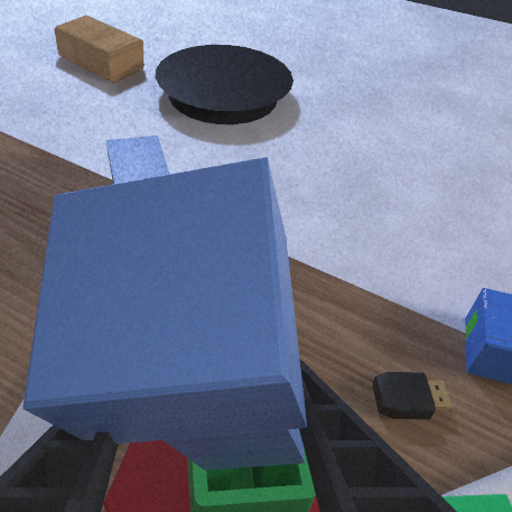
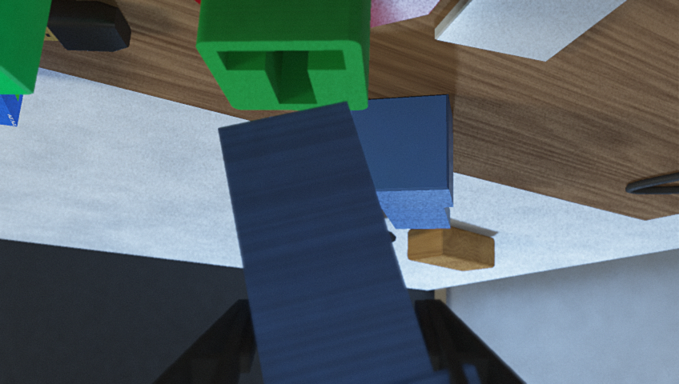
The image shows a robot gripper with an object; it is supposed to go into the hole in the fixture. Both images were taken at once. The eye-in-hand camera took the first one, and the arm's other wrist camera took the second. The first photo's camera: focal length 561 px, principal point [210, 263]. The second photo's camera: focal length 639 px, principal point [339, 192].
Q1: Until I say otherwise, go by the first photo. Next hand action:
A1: Tilt the object's back end 13 degrees to the right and 18 degrees away from the viewer, pivoting on its leading end. Twist it 5 degrees anticlockwise, as seen from its back end. Shift the object 0.9 mm to the right and 1.2 mm away from the viewer. Then slide it straight in.
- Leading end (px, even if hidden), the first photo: [251, 416]
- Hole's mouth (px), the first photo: [249, 443]
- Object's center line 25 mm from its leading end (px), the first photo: [235, 394]
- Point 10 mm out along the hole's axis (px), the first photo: [251, 429]
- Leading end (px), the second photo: [288, 149]
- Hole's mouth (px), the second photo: [289, 79]
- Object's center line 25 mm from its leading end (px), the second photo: [309, 232]
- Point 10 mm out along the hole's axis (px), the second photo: [287, 113]
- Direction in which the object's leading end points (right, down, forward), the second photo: [-0.24, -0.84, 0.50]
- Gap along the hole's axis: 20.4 mm
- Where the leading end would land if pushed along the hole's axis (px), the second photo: [293, 78]
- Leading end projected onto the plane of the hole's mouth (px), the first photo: [245, 445]

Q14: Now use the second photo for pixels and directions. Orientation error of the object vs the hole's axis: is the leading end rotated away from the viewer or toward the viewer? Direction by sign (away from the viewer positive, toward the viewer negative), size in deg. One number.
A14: +16

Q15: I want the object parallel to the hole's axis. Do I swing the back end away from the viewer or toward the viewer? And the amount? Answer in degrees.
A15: Away, 16 degrees

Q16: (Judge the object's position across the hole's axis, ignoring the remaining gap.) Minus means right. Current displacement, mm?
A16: -1.1 mm

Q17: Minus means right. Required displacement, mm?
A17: 1.1 mm
